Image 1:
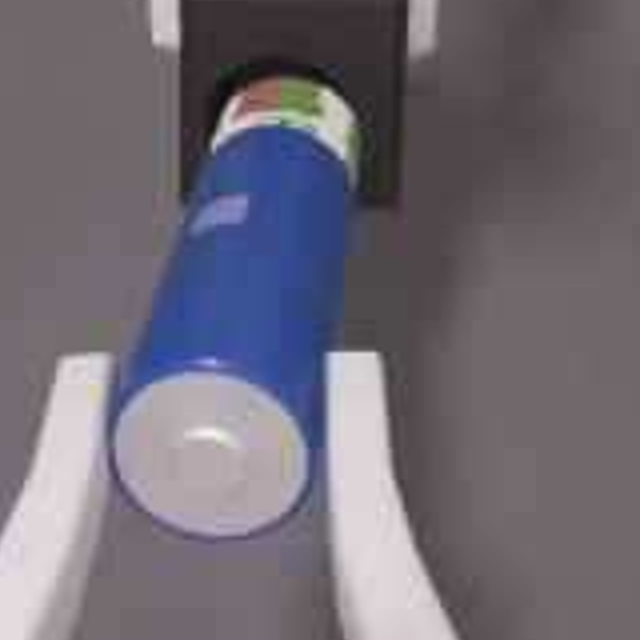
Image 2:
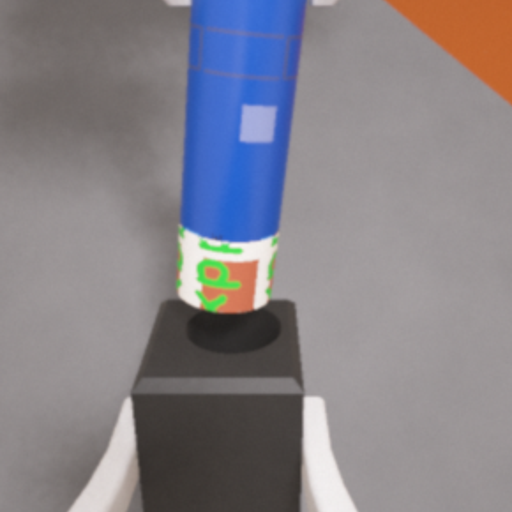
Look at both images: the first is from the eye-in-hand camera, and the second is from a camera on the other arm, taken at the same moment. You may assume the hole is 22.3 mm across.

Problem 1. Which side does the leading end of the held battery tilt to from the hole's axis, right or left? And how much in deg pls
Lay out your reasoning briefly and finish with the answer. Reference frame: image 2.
Leading end at [224, 290]
50 mm back along its center line: [244, 55]
If it were straight, that would be at [216, 53]
The difference has a component of 27.5 px right
At about 5.31 px/mm, that's 27.5 / 5.31 = 5.2 mm
Its tail end leans asin(5.2 / 50) = 6° that way, so its leading end points left
So: left, 6°
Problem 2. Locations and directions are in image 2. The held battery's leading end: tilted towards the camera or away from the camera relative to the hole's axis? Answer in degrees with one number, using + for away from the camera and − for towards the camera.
0
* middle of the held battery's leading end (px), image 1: [288, 143]
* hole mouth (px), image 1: [277, 123]
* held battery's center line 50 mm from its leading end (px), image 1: [239, 338]
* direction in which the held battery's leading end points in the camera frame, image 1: [0.12, -0.33, 0.94]
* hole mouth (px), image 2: [233, 326]
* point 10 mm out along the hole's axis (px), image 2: [232, 288]
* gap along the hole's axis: 10.4 mm
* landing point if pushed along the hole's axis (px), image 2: [225, 330]
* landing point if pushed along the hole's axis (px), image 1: [289, 113]
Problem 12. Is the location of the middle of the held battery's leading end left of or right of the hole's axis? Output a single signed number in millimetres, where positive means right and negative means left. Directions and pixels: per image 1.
1.8
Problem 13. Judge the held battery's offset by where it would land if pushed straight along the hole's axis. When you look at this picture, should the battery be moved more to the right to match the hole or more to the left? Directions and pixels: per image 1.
left
